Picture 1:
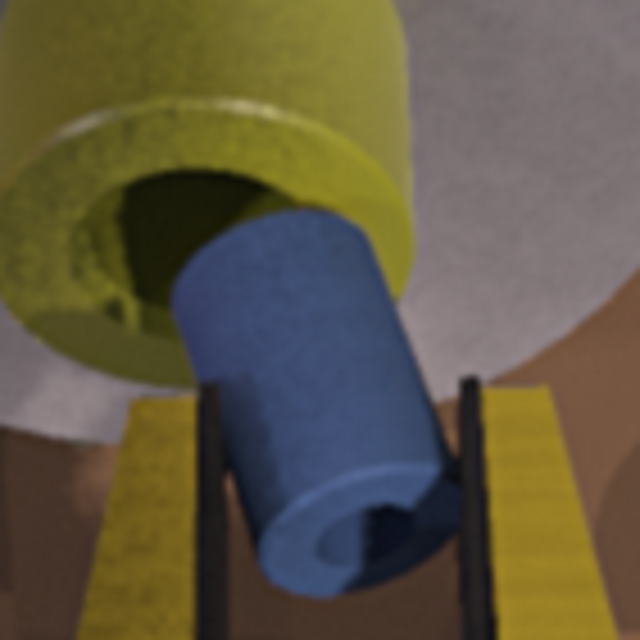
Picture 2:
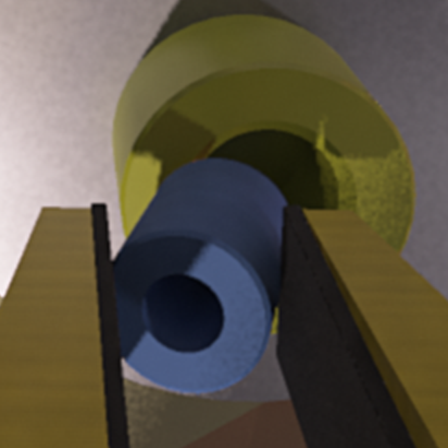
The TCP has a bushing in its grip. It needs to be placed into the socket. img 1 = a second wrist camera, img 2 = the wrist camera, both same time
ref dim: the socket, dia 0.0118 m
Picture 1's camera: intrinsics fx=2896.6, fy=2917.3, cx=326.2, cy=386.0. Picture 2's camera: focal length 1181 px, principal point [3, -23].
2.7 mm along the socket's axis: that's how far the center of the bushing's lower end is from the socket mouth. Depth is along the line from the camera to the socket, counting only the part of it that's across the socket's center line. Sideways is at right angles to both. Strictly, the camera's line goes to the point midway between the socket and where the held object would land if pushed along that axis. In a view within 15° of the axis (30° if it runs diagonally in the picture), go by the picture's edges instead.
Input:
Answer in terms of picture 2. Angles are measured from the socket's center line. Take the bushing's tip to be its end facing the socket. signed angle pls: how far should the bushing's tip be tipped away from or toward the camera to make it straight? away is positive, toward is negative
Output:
-10°

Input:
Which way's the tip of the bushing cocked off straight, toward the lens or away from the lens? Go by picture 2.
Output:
Away

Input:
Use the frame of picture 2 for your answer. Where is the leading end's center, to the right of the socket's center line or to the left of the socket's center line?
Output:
left

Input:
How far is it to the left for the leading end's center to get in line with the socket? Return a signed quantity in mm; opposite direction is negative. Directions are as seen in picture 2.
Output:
-4.2

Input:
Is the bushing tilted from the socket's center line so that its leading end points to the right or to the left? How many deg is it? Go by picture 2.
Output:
13° right

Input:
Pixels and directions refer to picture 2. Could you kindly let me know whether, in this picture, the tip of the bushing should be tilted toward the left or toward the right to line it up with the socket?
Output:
The tip should be tilted toward the left.

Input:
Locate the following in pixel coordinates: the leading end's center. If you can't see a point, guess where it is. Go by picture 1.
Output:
[273, 281]

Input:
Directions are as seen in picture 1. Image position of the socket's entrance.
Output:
[198, 257]

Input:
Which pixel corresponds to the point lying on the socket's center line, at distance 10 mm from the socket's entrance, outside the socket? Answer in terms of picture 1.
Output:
[196, 401]

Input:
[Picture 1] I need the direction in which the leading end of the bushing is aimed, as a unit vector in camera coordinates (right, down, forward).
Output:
[-0.29, -0.78, 0.55]

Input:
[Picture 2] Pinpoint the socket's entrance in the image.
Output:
[267, 203]

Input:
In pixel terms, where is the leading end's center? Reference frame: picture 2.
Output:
[220, 228]

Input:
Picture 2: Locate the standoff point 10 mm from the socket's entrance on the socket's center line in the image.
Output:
[291, 260]

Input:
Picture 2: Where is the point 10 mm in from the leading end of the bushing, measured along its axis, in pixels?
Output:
[199, 275]

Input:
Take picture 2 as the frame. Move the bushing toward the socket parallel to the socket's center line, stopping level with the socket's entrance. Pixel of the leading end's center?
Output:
[215, 213]

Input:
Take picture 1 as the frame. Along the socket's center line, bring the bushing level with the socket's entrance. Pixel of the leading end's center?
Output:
[273, 244]

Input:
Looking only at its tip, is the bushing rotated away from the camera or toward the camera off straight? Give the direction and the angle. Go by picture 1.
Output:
Toward the camera, 4°

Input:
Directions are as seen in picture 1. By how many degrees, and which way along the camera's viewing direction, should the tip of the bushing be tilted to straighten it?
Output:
4° away from the camera
